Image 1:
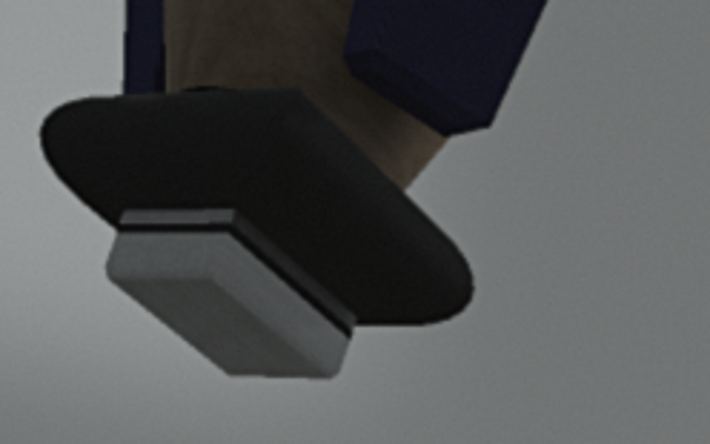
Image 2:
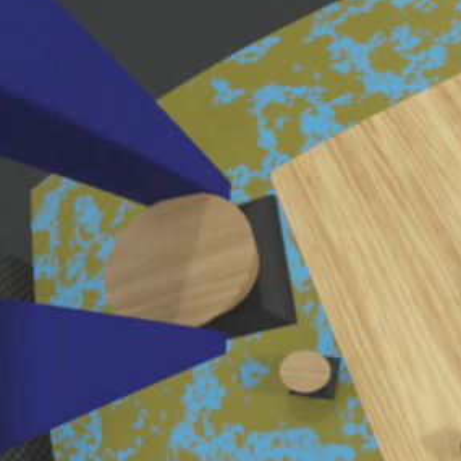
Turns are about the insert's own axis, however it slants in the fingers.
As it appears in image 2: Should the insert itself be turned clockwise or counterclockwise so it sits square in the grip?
Clockwise
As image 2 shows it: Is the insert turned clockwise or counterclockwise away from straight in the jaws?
Counterclockwise
